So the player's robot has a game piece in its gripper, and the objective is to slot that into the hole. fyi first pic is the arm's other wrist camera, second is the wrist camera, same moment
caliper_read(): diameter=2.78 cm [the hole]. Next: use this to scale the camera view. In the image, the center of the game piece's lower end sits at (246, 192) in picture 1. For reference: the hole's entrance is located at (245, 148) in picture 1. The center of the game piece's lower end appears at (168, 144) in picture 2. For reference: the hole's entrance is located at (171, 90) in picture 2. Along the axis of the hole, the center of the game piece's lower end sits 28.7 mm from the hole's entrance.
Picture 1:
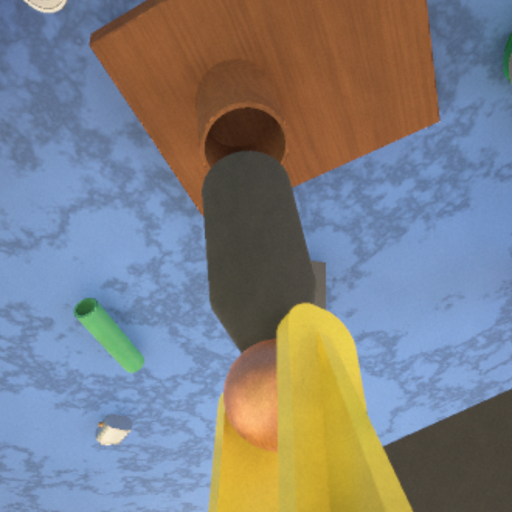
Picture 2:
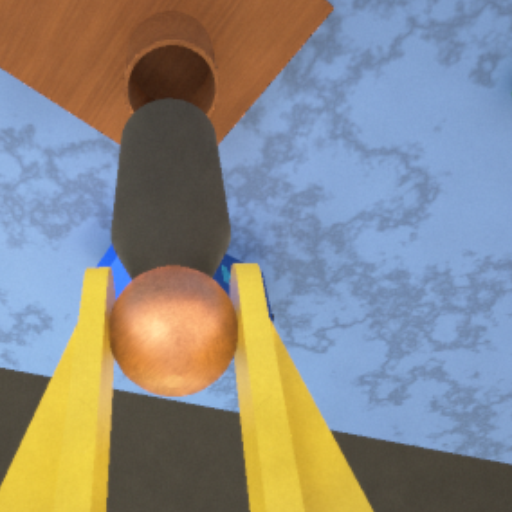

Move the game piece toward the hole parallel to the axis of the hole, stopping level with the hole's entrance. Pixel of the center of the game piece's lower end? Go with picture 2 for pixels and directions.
(167, 103)
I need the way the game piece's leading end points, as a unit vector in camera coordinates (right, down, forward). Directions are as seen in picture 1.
[-0.12, -0.81, 0.58]
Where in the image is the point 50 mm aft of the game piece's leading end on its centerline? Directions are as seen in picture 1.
(266, 315)
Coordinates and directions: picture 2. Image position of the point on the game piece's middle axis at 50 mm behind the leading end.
(171, 254)
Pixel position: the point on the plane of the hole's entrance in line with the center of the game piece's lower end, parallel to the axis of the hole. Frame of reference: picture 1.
(236, 140)
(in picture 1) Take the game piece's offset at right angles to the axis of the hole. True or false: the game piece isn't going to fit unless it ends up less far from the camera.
False
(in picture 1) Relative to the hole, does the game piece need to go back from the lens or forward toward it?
Back from the lens, 3.5 mm.
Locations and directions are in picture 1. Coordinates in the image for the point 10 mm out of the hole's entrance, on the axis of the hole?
(248, 165)
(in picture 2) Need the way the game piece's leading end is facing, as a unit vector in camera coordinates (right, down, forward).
[0.01, -0.68, 0.74]
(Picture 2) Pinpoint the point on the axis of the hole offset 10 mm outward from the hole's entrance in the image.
(171, 103)
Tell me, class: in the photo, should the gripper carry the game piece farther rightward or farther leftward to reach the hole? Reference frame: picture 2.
It should carry it farther rightward.
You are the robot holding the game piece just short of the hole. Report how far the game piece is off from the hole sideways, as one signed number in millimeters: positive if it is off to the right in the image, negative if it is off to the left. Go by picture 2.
-1.4 mm
